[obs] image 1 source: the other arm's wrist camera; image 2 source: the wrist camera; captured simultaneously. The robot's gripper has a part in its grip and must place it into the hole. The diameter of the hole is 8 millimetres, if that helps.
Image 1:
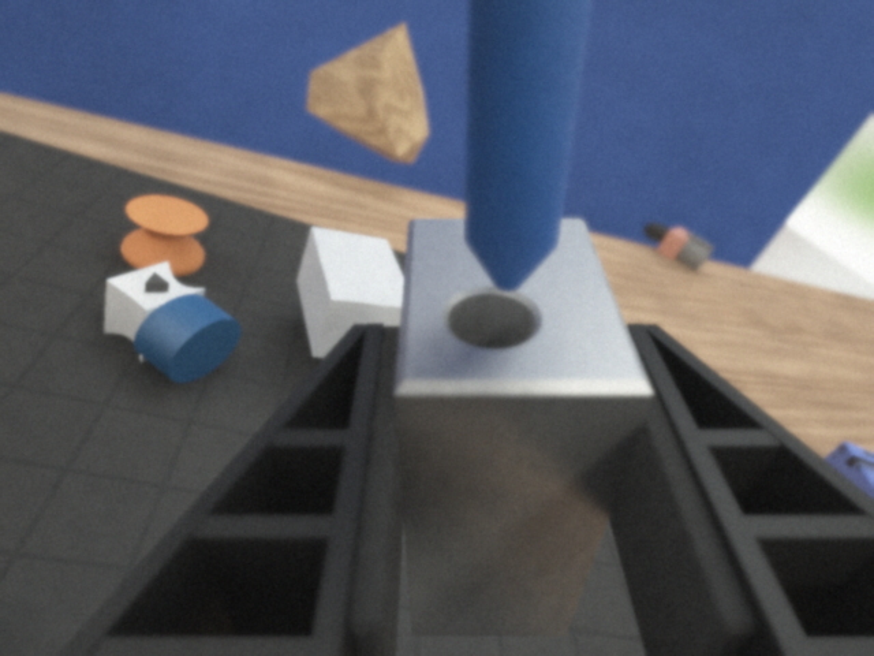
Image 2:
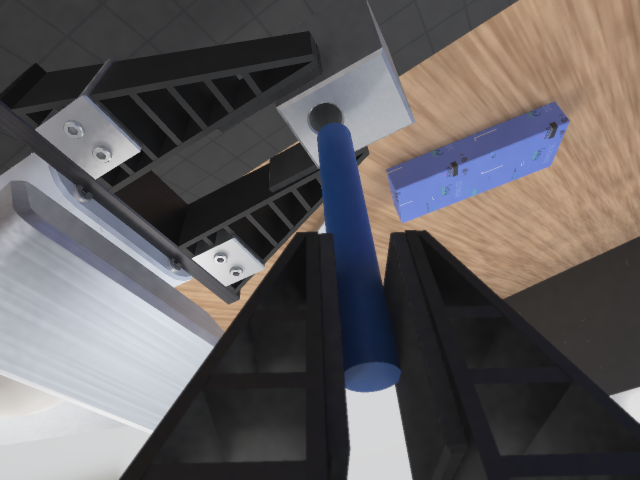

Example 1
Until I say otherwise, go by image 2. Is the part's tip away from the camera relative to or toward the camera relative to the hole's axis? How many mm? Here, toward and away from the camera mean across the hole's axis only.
1 mm away

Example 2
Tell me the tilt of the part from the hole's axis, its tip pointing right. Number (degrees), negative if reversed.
-2

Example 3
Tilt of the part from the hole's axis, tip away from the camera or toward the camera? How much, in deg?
2 deg away

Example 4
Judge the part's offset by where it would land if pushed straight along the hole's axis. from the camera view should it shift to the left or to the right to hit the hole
to the left

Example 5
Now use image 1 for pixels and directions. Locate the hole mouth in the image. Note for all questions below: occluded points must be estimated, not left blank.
(491, 315)

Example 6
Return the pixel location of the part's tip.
(507, 284)

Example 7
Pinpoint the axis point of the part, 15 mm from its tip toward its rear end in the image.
(520, 110)

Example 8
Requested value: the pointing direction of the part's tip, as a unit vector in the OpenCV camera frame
[0.01, 0.79, 0.62]

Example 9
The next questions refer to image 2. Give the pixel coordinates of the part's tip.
(332, 128)

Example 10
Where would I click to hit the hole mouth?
(325, 119)

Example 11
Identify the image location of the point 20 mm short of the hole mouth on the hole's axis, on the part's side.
(329, 169)

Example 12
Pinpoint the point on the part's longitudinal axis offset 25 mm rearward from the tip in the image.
(342, 192)

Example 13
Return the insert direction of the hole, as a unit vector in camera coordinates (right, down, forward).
[-0.03, -0.72, 0.70]

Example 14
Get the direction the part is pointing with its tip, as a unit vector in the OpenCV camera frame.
[-0.05, -0.69, 0.72]

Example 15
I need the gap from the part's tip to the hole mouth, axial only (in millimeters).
3

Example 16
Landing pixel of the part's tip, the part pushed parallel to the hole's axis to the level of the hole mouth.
(331, 121)

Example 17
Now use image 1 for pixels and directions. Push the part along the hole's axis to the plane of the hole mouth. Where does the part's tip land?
(504, 309)

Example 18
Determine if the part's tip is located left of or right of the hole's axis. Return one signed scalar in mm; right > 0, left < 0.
1

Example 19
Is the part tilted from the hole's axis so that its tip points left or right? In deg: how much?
1 deg right

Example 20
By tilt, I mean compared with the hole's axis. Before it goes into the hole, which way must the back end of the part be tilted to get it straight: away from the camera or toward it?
The back end must be tilted 2° toward the camera.

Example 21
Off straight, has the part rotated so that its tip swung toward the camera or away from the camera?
Toward the camera
